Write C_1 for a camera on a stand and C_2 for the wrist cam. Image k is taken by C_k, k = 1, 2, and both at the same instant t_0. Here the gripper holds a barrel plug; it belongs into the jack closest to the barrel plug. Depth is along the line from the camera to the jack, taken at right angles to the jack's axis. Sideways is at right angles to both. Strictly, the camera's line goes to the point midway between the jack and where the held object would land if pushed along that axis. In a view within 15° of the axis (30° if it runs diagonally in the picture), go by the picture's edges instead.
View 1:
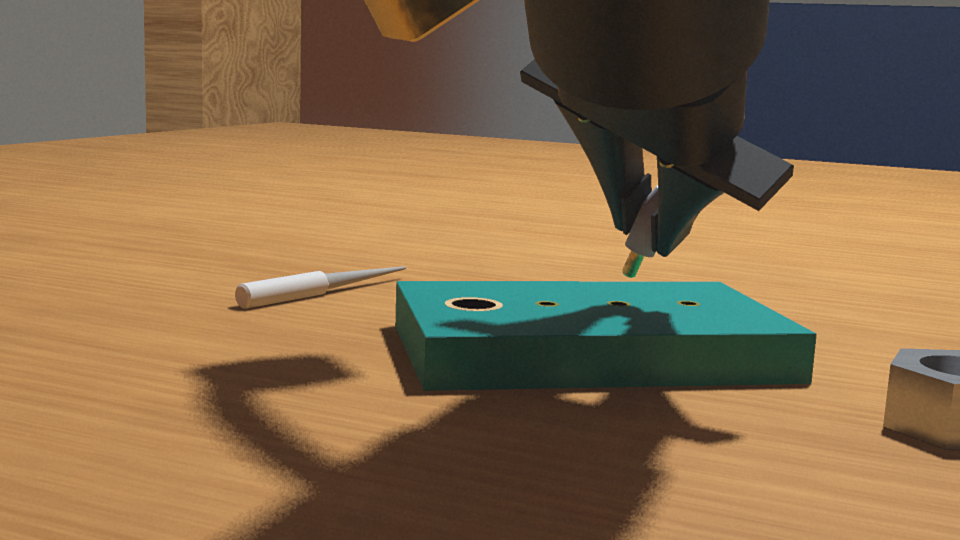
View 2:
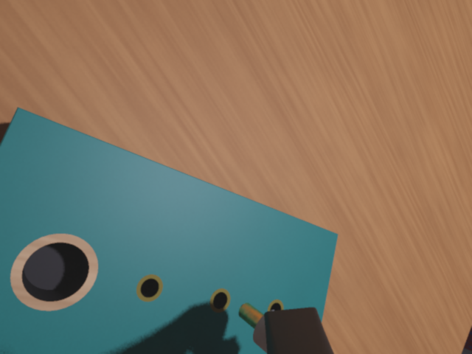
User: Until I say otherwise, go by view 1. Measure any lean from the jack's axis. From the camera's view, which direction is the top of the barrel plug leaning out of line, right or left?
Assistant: Right
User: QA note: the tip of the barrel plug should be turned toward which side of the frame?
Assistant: Right
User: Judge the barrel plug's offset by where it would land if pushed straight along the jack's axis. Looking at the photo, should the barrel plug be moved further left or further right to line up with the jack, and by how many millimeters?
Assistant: Further left, 2.6 mm
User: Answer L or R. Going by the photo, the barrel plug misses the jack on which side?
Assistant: R
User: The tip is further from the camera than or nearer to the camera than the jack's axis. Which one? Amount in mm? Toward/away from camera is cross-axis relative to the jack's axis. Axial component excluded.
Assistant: further, 1.3 mm
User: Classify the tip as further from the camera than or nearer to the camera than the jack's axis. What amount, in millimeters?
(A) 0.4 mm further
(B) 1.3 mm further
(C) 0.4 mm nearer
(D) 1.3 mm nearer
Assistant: B
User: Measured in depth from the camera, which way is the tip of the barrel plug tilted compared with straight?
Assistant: Away from the camera
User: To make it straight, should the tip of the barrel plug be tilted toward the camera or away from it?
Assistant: The tip should be tilted 8° toward the camera.
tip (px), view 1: (627, 275)
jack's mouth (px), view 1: (618, 303)
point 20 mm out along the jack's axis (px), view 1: (622, 251)
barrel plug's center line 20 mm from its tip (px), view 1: (649, 228)
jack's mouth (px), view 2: (220, 300)
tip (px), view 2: (242, 308)
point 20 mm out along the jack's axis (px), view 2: (251, 317)
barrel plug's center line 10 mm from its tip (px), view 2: (263, 325)
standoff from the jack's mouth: 10.8 mm
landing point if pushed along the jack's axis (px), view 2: (227, 300)
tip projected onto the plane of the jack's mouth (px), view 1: (625, 303)
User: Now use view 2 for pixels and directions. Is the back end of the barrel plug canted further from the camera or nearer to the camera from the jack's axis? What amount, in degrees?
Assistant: further, 19 degrees
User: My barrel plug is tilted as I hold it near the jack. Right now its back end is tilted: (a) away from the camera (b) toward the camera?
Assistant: a
